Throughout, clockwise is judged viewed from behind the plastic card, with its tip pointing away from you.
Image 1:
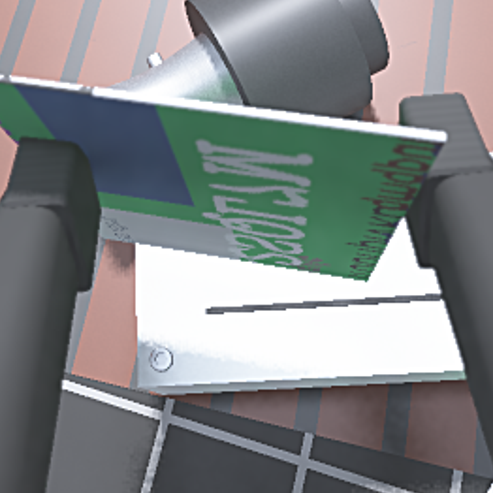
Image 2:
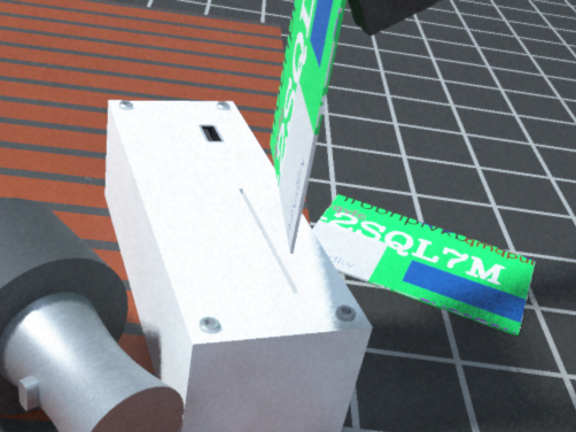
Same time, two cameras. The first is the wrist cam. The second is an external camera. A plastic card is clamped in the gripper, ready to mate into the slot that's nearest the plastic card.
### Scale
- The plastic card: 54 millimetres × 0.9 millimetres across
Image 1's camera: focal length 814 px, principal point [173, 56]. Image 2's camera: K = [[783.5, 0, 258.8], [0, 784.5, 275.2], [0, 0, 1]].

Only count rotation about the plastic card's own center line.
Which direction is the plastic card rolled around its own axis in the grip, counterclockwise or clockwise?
Clockwise
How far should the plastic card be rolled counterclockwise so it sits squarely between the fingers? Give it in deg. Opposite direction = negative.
13
